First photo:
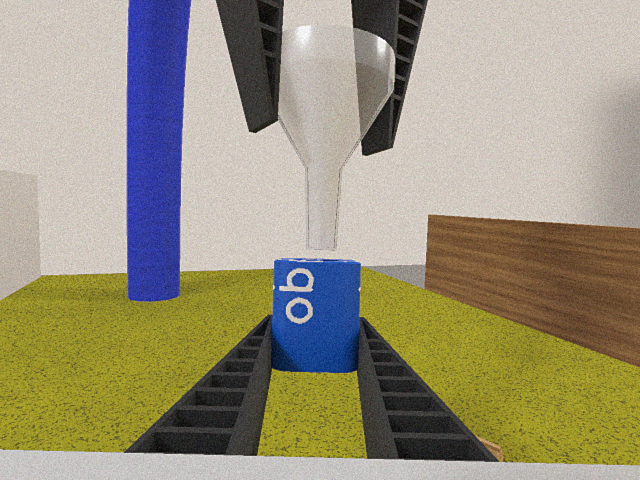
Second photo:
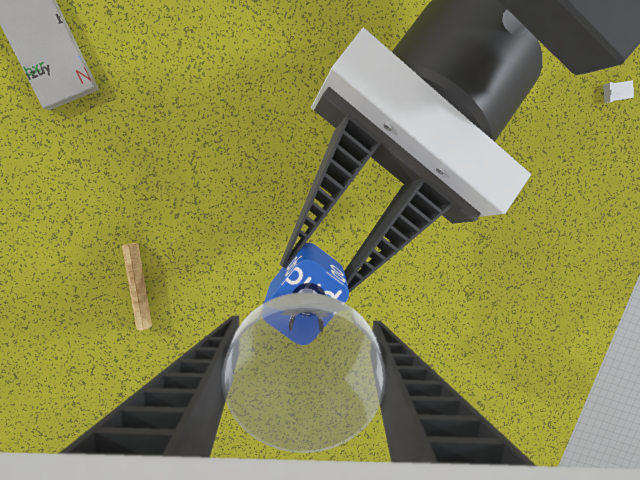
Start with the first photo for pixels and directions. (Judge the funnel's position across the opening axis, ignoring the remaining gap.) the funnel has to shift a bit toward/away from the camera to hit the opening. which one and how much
away, 0.7 mm

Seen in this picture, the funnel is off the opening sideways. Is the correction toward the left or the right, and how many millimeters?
Toward the left, 1.4 mm
